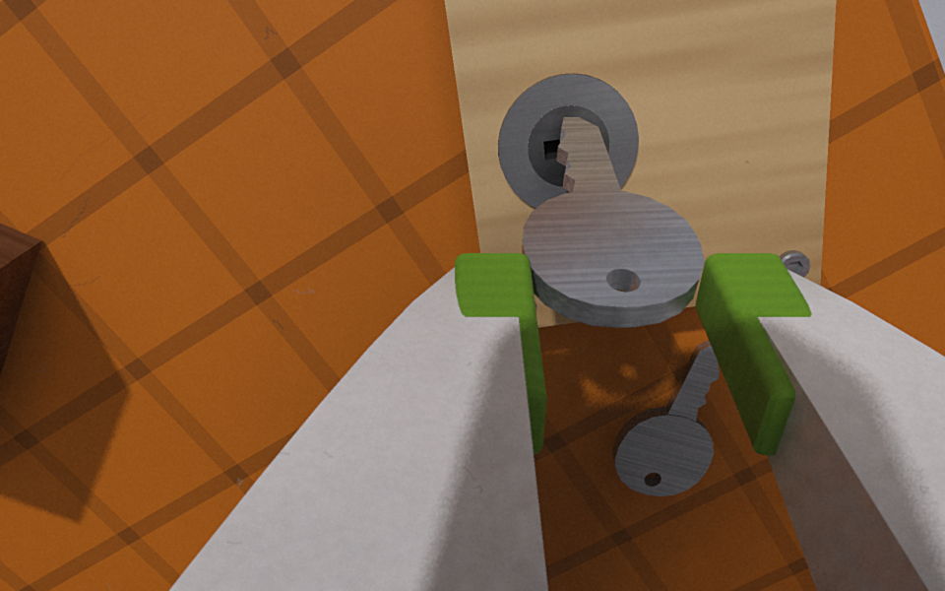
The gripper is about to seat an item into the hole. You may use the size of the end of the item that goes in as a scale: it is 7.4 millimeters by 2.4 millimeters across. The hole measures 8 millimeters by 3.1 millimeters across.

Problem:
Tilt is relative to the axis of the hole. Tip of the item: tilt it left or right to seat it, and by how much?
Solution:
Right by 2.7°

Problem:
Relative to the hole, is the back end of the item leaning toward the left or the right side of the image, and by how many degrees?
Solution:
Toward the right side, 2.7 degrees

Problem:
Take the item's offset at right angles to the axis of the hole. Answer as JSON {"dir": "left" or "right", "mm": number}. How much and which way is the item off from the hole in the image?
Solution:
{"dir": "left", "mm": 1}

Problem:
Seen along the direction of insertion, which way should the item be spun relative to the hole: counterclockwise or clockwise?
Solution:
It should be spun counterclockwise.

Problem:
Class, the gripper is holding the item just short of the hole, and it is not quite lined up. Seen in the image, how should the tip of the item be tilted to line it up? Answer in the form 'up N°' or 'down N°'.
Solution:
down 20.9°

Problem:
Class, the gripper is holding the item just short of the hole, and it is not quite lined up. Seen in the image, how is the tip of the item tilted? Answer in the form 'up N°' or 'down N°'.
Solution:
up 20.9°

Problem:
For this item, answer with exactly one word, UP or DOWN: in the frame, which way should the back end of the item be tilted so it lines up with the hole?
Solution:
UP

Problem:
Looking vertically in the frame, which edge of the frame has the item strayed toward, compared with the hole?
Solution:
The top edge

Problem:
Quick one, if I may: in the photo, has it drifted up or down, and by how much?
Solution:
Up, 5 mm
